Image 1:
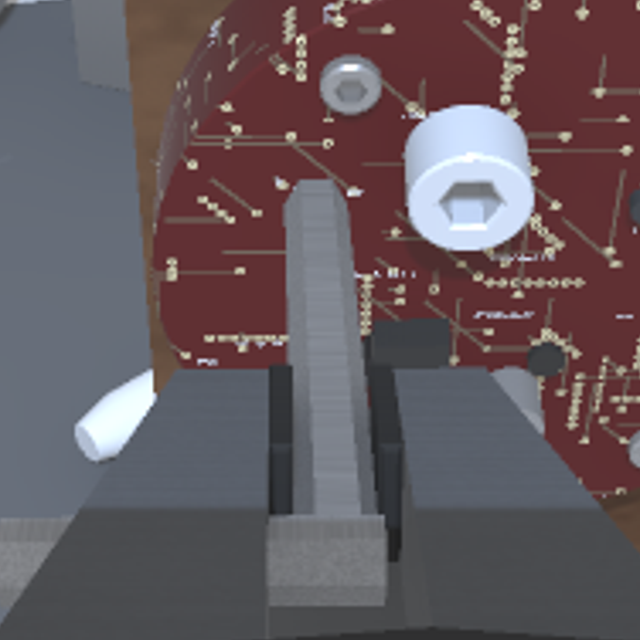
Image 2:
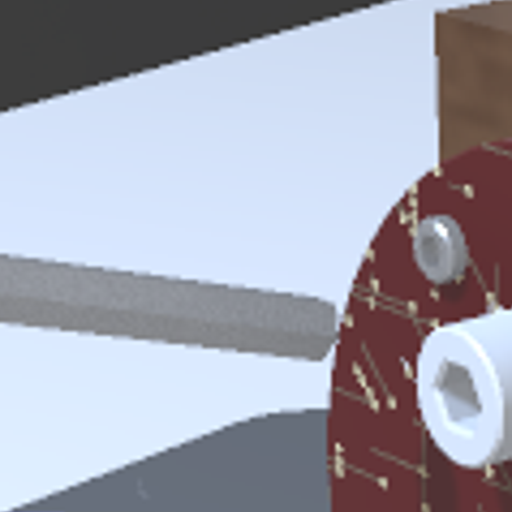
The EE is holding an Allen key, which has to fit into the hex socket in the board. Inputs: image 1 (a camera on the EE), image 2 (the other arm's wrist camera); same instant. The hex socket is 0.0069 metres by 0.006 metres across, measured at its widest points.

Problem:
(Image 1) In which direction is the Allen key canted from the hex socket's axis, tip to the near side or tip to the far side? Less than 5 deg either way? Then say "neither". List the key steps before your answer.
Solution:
If it were straight, the Allen key would be seen about 40° from end-on
It's seen about 22° from end-on
Its back end leans 40 - 22 = 18° to the near side, so its tip points to the far side
Answer: Far side
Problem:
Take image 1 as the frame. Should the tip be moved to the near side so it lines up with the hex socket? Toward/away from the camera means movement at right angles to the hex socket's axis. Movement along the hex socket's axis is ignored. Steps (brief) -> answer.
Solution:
Image 1: tip at x=315, y=202, hex socket at x=471, y=206
Image 2: tip at x=322, y=329, hex socket at x=456, y=398
Let g be the gap along the axis, d the offset away from image 1's camera, and s the offset to the right in image 1
s ≈ -16.5 mm
In image 1 it looks -2.3 mm out along the axis: 0.65 g + 0.76 d + 0.05 s = -2.3
In image 2 it looks -9.9 mm across the axis (down is positive): 0.95 d + 0.31 s = -9.9
Solving: g = 3.6 mm, d = -5.0 mm
Answer: No
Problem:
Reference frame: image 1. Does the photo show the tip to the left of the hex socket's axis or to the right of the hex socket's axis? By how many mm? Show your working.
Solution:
Tip at x=315, y=202, hex socket at x=471, y=206
Gap along the axis ≈ 3.6 mm
Pushed straight in, it lands at x=315, y=181
Its miss has a component of 153.8 px left
Scale that way ≈ 9.32 px/mm
Offset = 153.8 / 9.32 = 16.5 mm
Answer: Left, 16.5 mm
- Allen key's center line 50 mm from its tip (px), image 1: x=330, y=428
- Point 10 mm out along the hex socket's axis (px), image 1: x=477, y=268
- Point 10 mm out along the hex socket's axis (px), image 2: x=370, y=422
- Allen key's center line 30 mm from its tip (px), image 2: x=61, y=296
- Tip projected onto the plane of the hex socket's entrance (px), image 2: x=352, y=322
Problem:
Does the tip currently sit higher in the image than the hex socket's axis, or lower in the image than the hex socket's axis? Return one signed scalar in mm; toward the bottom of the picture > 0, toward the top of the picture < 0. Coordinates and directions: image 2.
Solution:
-9.7
